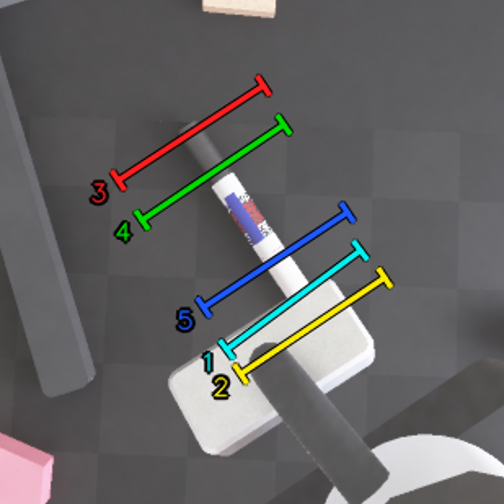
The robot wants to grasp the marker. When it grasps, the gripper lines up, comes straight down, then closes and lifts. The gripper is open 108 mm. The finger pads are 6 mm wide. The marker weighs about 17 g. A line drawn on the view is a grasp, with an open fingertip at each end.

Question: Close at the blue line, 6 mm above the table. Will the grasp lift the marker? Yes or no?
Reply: Yes
